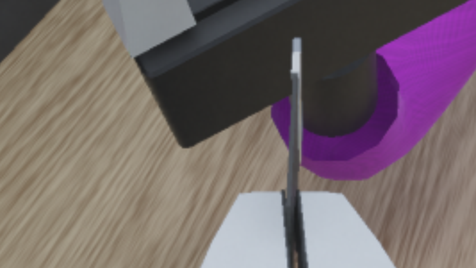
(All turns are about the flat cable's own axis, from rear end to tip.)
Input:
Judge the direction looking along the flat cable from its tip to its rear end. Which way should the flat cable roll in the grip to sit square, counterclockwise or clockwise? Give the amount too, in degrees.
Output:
4.7° counterclockwise

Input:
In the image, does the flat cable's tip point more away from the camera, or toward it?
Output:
away

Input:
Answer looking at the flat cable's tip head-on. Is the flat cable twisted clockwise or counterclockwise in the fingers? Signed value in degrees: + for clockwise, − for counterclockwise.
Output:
4.7

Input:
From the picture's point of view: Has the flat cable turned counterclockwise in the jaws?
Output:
yes

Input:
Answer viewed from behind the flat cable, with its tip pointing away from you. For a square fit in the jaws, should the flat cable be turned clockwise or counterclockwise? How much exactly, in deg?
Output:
4.7° clockwise
